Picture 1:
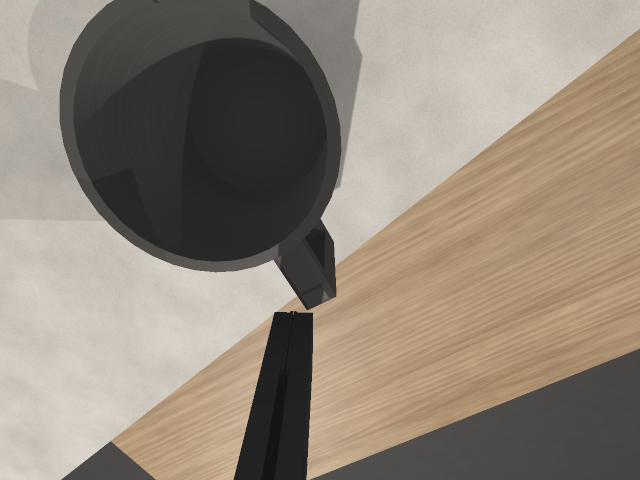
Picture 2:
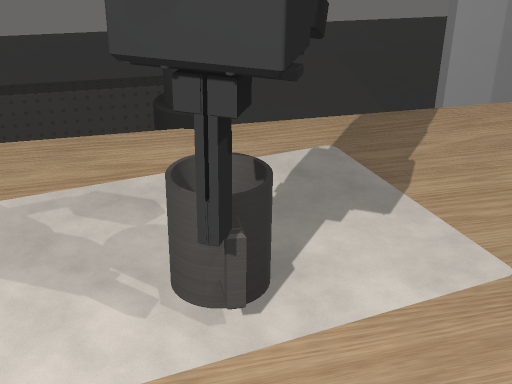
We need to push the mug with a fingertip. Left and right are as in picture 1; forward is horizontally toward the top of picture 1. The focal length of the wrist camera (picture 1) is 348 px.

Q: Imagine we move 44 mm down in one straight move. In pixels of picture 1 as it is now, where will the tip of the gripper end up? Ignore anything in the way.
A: (302, 277)

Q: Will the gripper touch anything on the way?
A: Yes.

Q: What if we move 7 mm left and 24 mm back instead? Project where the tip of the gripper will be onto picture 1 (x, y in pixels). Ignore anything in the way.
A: (278, 388)

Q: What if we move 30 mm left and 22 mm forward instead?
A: (202, 280)

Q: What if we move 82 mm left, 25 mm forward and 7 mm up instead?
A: (26, 281)

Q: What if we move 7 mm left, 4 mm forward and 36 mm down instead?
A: (284, 278)

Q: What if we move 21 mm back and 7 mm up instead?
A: (295, 397)
